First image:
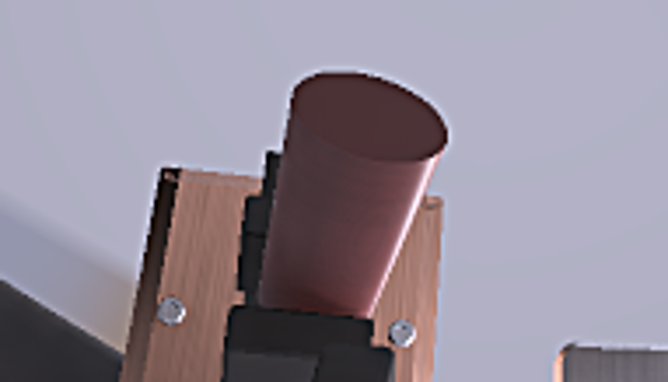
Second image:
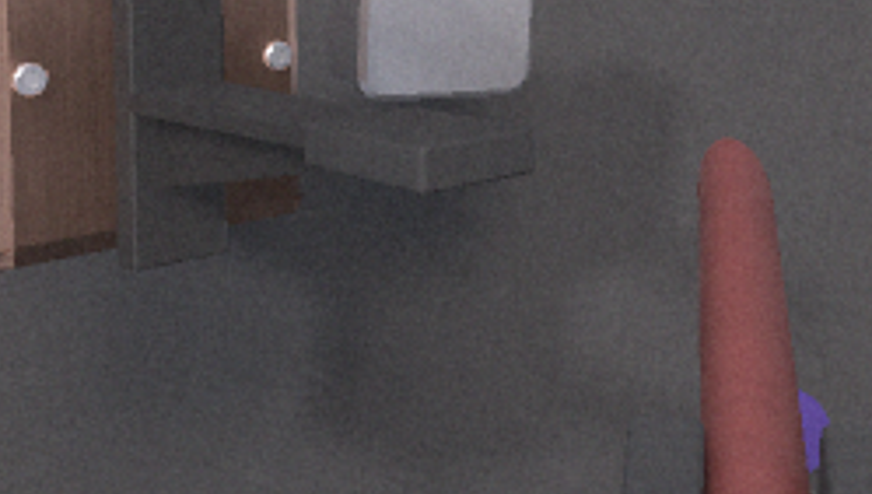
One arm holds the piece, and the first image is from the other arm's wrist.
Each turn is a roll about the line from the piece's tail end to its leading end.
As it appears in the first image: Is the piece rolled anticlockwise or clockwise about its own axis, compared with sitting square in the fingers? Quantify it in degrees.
clockwise, 12.0°
